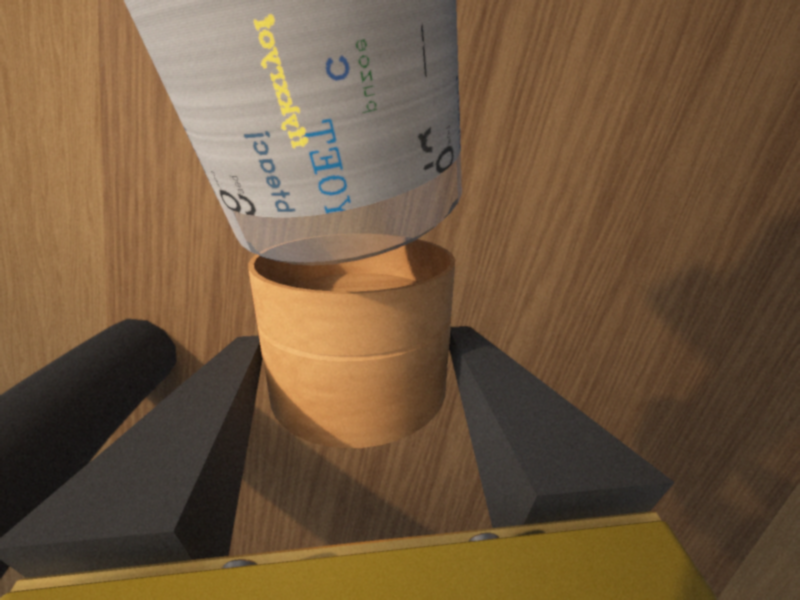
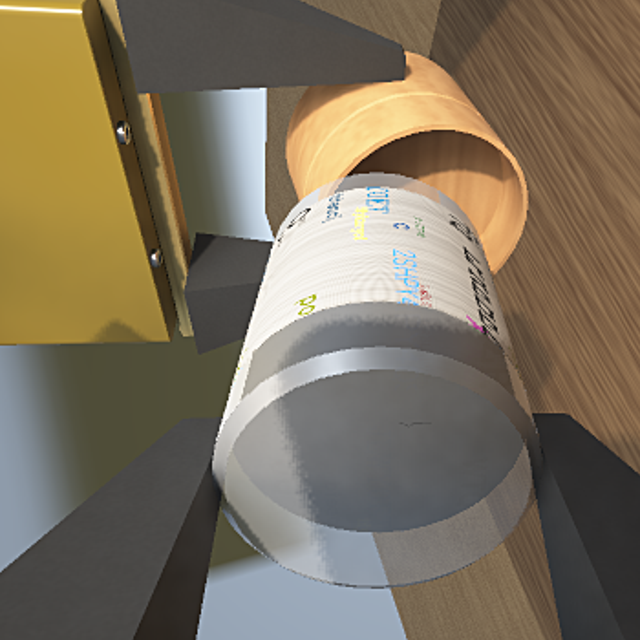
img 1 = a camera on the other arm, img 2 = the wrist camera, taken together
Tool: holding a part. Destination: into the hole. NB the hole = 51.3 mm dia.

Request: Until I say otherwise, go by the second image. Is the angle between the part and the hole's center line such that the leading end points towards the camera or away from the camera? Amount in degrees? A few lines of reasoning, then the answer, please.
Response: Leading end at (380, 274)
50 mm back along its center line: (381, 415)
If it were straight, that would be at (454, 445)
The difference has a component of 47.1 px towards the camera
At about 3.54 px/mm, that's 47.1 / 3.54 = 13.3 mm
Its tail end leans asin(13.3 / 50) = 15° that way, so its leading end points away from the camera
So: 15 deg away

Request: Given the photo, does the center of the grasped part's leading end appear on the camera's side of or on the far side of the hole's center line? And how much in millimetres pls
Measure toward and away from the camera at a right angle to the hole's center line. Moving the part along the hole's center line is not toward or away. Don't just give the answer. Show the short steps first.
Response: The second image: leading end at (380, 274), hole at (426, 229)
The first image: leading end at (350, 207), hole at (354, 256)
Let g be the gap along the axis, d the offset away from the second image's camera, and s the offset to the right in the second image
s ≈ -14.2 mm
In the second image it looks 3.6 mm out along the axis: 0.63 g + 0.78 d + 0.05 s = 3.6
In the first image it looks 10.3 mm out along the axis: 0.96 g + 0.11 d + 0.26 s = 10.3
Solving: g = 15.4 mm, d = -6.9 mm
So: 6.9 mm to the camera's side
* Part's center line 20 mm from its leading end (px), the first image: (325, 104)
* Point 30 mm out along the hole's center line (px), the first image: (349, 133)
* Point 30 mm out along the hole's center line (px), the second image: (468, 307)
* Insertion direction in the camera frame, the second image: [-0.33, -0.70, 0.64]
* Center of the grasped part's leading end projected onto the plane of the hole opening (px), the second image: (363, 234)
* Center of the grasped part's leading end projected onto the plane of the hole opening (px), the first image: (353, 275)

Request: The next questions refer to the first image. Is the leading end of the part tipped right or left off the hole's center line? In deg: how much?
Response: 10 deg right

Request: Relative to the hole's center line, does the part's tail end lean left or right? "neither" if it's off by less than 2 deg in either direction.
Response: Left
